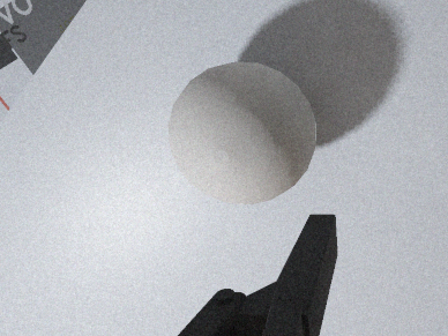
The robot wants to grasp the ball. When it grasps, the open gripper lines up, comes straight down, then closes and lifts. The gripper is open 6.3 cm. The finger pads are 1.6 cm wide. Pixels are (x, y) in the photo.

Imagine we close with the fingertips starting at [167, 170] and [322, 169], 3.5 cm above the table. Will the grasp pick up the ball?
Yes.
